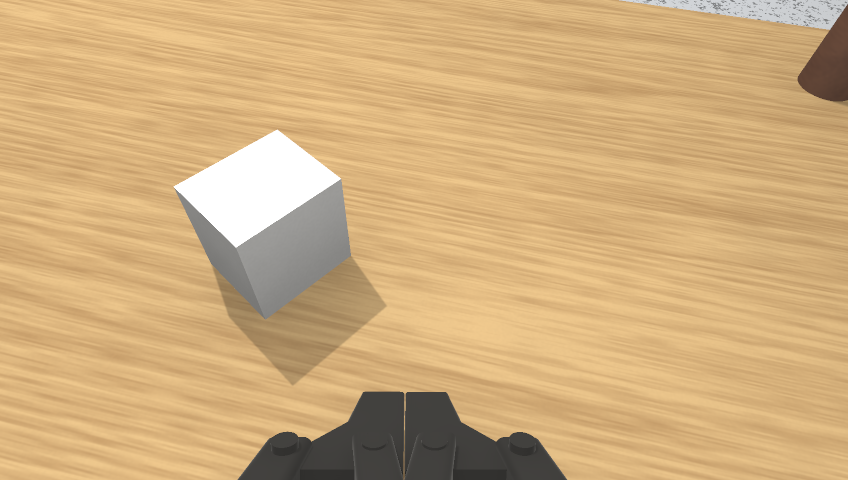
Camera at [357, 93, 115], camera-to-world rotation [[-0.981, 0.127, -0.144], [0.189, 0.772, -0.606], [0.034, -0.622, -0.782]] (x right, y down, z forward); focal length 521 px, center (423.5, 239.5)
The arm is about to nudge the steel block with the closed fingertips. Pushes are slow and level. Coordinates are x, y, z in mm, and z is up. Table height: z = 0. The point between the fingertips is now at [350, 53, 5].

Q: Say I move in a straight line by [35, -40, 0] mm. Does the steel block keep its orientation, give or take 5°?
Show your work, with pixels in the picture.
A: The push goes from [404, 413] to [238, 282].
In the picture, it goes mostly left.
The center of mass is at [271, 224]. Projected to the push's height, it's at [278, 249].
The push's line passes below the center of mass.
Pushing left, below the center of mass, turns it clockwise.
Answer: No

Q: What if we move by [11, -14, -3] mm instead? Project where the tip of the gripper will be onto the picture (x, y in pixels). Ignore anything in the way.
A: [345, 366]
